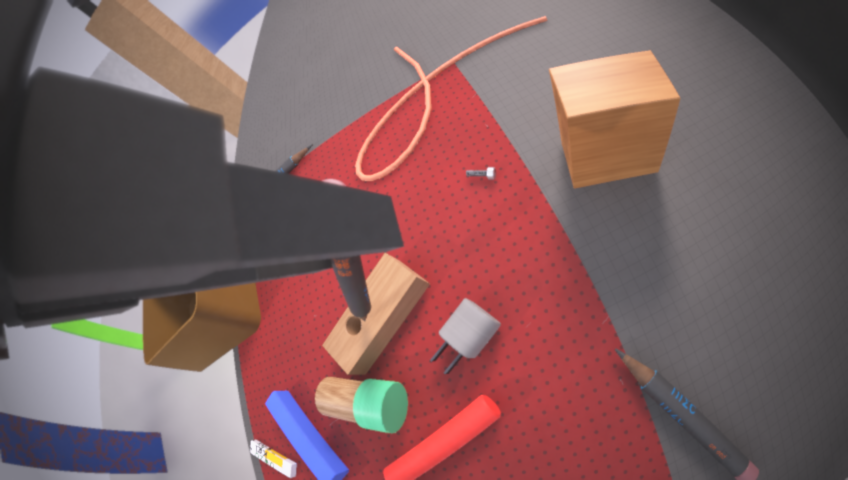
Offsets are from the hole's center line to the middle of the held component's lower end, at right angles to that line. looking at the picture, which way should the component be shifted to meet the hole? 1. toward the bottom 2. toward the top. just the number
1

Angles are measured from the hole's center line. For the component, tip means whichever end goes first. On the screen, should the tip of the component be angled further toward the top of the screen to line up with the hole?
Yes

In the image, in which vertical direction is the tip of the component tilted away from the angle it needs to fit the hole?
Down

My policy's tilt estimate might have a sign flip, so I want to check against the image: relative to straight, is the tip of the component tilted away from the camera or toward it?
The tip is tilted away from the camera.

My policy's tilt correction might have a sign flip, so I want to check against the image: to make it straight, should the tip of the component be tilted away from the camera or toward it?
The tip should be tilted toward the camera.

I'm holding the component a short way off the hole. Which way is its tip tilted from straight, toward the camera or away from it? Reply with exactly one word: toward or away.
away

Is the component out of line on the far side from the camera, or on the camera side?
On the camera side, 11.3 mm.

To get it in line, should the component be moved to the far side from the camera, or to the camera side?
To the far side from the camera, 11.3 mm.

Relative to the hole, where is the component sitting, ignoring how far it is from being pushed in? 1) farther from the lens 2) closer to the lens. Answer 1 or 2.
2
